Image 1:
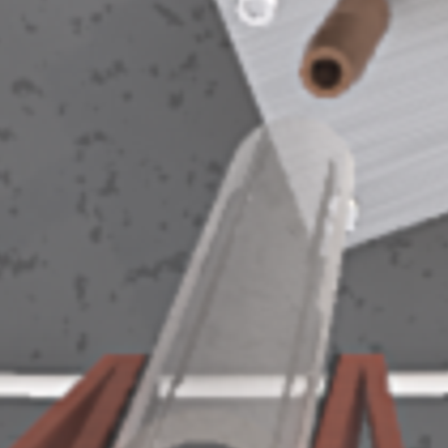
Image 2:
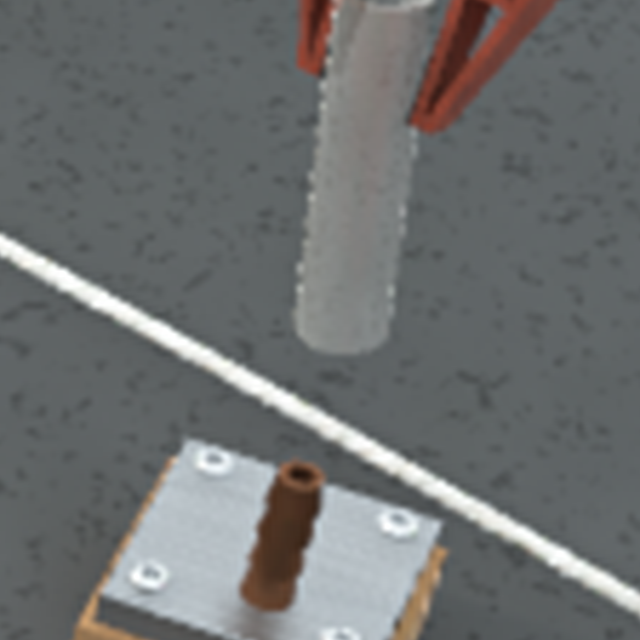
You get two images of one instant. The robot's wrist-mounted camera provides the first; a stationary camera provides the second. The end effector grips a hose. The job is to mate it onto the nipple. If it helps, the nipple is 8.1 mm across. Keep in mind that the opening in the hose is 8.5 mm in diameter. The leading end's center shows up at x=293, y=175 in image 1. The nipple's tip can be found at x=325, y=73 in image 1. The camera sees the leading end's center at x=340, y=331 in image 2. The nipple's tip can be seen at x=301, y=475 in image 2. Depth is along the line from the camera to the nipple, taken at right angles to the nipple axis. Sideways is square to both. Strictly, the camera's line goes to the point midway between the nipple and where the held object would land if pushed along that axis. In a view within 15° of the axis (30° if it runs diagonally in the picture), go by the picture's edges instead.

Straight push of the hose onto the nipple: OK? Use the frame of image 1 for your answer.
No. Swing the hose's rear end 6° left and 5° farther from the camera, pivoting on its leading end. Move the hose 3 mm left and 1 mm closer to the camera. Then push it straight on.
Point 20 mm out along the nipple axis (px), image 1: x=282, y=142
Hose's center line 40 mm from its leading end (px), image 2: x=375, y=65
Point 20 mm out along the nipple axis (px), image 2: x=335, y=358
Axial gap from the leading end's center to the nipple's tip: 22 mm
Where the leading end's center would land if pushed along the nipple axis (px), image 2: x=301, y=462
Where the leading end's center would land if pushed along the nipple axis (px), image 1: x=340, y=93
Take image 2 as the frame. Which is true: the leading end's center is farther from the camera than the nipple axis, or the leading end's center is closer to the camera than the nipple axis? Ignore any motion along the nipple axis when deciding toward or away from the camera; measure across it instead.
Farther
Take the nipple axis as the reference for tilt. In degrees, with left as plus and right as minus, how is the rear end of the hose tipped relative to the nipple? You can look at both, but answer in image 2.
+7°
